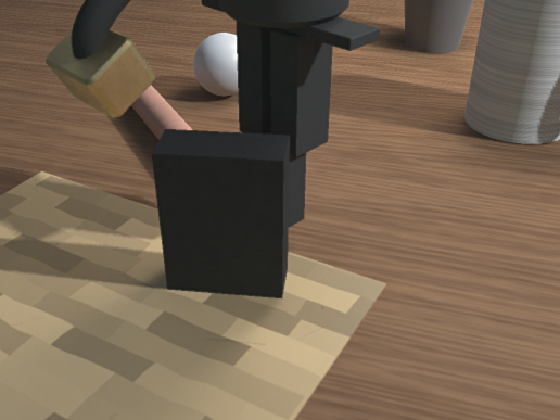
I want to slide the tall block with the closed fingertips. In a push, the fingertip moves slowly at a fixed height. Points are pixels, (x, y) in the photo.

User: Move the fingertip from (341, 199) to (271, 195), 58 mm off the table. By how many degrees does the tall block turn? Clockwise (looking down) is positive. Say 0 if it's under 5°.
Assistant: 0

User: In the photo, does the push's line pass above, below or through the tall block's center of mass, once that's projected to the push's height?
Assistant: Through it

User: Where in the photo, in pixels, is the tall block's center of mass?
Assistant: (225, 216)

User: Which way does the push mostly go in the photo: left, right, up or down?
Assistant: left
